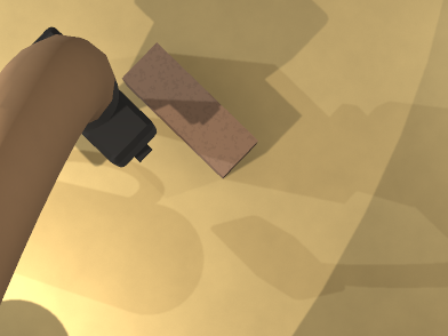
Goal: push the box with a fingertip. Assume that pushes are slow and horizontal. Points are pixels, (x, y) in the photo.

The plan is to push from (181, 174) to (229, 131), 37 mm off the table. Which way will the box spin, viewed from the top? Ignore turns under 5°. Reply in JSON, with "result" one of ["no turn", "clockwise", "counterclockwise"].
{"result": "counterclockwise"}
